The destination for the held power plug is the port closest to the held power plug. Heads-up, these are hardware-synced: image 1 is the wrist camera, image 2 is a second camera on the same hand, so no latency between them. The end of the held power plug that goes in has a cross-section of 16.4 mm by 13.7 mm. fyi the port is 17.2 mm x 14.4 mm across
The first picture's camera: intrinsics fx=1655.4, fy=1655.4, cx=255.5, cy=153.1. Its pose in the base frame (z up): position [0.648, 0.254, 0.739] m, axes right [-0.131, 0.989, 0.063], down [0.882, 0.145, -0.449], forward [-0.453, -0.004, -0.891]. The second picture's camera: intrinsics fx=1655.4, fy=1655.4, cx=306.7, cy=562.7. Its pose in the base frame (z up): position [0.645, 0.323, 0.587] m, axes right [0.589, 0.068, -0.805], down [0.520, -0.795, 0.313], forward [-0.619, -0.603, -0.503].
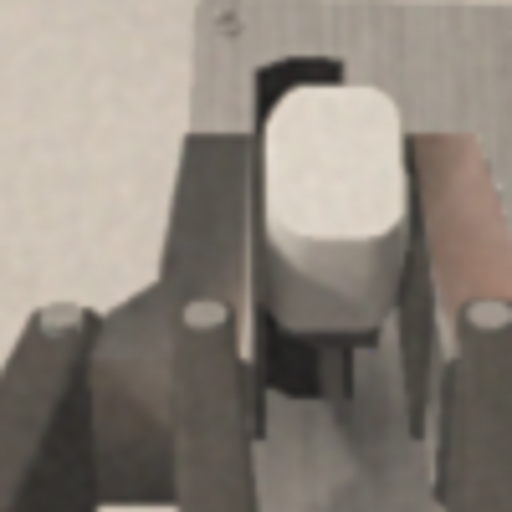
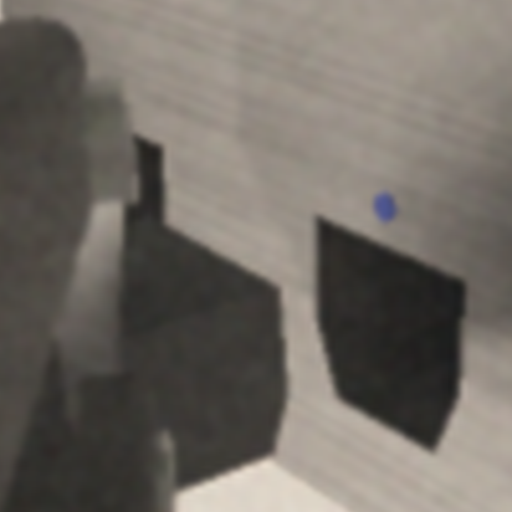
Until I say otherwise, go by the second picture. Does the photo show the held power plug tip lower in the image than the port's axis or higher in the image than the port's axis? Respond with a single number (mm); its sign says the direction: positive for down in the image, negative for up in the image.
-3
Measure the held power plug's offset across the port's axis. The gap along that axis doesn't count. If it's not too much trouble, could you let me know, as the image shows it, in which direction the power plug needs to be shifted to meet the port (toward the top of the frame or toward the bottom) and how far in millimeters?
Toward the bottom of the frame, 3 mm
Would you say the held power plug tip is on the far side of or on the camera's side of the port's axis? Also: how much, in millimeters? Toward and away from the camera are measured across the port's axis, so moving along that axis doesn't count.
1 mm to the far side
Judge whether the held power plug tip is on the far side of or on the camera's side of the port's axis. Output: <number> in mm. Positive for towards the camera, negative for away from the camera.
-1
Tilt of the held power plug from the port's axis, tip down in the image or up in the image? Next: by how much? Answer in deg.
2 degrees up
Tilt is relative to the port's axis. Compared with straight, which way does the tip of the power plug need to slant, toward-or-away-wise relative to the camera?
Away from the camera
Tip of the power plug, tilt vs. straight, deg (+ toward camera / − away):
3°
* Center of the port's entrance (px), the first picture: [302, 341]
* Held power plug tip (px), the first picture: [325, 292]
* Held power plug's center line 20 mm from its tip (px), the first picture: [331, 228]
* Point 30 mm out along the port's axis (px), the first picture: [323, 259]
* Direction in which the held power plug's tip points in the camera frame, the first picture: [0.00, 0.48, 0.88]
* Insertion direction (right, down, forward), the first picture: [-0.06, 0.45, 0.89]
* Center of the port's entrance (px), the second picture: [385, 338]
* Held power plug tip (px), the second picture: [224, 339]
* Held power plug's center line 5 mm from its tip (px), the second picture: [163, 360]
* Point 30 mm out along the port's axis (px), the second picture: [20, 452]
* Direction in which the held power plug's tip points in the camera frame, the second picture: [0.82, -0.35, 0.45]
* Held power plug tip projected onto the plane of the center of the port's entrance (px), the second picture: [361, 299]
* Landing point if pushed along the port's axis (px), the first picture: [317, 323]
